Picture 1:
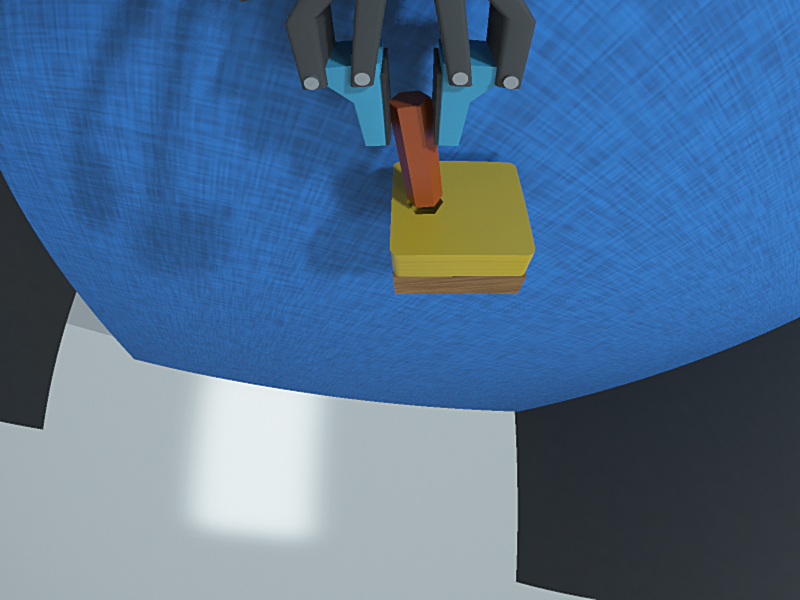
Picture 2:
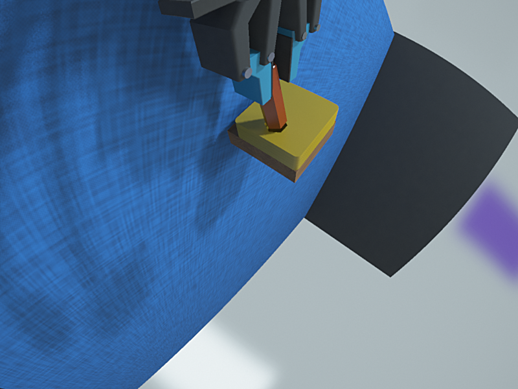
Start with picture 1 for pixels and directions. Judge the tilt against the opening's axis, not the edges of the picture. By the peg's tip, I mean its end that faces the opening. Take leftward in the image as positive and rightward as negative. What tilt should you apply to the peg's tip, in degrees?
6°
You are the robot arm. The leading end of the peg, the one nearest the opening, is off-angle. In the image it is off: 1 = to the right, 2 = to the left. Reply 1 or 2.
1
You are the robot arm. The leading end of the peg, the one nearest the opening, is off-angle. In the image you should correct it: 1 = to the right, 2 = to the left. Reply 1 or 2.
2
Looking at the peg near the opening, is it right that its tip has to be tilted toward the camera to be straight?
No
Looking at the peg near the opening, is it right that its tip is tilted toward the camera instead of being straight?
Yes
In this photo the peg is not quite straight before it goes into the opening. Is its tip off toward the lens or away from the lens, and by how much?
Toward the lens, 6°
